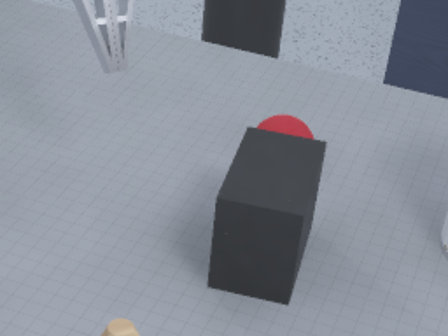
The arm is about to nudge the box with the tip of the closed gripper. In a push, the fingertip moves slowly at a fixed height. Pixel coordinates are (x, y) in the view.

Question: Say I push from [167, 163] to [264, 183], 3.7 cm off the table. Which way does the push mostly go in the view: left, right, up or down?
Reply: right

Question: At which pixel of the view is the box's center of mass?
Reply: [267, 213]

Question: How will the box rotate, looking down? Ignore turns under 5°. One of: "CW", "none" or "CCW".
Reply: CW
